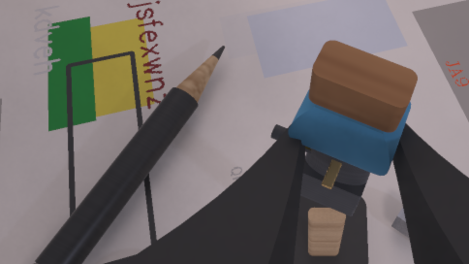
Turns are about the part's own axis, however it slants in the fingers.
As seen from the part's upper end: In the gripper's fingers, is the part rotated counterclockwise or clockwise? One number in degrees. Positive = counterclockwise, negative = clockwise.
-21
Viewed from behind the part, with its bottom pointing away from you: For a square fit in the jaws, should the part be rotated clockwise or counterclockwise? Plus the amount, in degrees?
Counterclockwise, 21 degrees
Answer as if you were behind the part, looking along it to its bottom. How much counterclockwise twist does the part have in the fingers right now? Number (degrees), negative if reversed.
-21
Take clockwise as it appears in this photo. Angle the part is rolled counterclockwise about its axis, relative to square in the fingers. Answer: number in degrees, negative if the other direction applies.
-21
